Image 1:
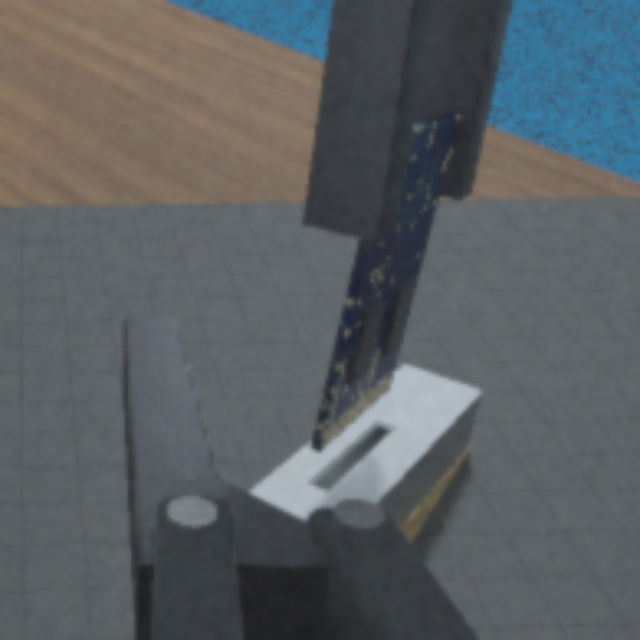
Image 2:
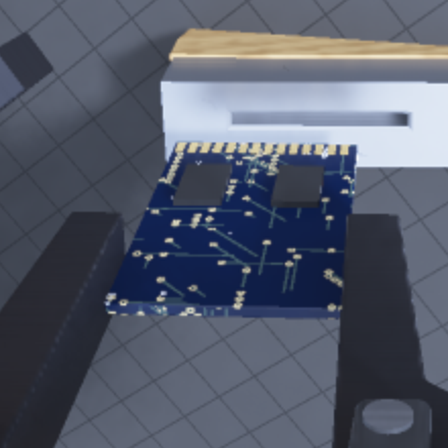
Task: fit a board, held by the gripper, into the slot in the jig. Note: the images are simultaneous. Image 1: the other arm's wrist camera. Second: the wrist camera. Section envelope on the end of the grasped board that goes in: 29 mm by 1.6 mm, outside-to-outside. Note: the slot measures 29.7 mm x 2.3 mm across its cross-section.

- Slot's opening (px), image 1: [354, 453]
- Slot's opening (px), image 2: [319, 120]
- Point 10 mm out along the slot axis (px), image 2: [316, 144]
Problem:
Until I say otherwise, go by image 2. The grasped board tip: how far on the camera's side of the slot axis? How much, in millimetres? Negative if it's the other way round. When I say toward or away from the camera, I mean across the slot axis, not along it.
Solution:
-2.2
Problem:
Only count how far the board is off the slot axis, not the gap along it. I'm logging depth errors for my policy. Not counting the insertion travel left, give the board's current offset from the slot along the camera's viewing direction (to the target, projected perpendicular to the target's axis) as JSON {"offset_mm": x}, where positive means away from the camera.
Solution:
{"offset_mm": 2.2}
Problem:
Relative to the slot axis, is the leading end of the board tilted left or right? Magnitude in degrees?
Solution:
Right, 1°
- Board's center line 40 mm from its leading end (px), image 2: [230, 282]
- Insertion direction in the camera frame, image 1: [-0.12, 0.95, 0.29]
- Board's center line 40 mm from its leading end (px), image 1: [413, 169]
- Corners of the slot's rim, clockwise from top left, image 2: [230, 114], [408, 114], [408, 127], [230, 126]
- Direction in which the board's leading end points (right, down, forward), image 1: [-0.13, 0.94, 0.32]
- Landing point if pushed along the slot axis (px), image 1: [340, 471]
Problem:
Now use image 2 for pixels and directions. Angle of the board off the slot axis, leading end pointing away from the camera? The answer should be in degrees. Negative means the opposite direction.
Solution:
-2
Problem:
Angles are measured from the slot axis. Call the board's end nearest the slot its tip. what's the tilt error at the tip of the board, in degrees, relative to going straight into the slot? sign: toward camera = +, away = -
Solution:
+2°
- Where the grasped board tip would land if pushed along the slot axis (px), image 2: [272, 124]
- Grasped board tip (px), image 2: [267, 147]
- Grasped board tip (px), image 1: [352, 418]
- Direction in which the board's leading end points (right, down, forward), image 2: [0.05, -0.41, 0.91]
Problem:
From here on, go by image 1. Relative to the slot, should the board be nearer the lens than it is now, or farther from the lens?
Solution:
Farther
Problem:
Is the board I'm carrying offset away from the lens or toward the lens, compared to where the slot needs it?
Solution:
It's offset toward the lens.
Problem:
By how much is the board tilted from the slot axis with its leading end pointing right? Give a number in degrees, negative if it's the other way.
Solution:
-1
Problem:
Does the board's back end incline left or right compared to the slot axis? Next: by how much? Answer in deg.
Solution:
Right, 1°
